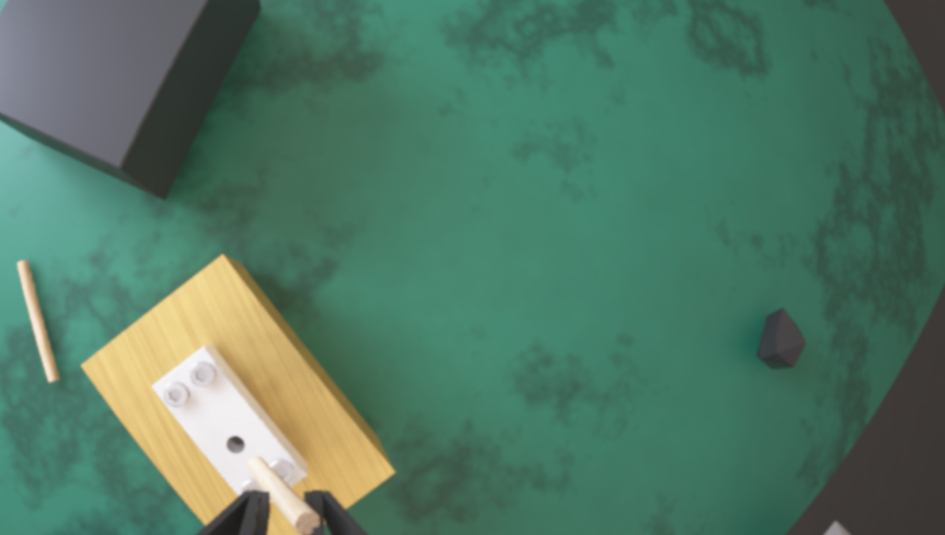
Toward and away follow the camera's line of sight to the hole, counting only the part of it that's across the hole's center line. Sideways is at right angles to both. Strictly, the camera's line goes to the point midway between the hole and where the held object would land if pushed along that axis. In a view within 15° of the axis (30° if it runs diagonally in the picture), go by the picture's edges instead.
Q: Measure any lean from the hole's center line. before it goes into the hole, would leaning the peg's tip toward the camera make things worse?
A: no
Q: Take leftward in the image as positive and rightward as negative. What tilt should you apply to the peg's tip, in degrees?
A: -12°
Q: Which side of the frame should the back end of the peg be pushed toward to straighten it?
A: Left
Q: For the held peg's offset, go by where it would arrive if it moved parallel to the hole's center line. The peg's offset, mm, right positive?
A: 6.6 mm
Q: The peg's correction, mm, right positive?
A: -6.6 mm
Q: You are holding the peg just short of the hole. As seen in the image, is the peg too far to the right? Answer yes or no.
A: Yes
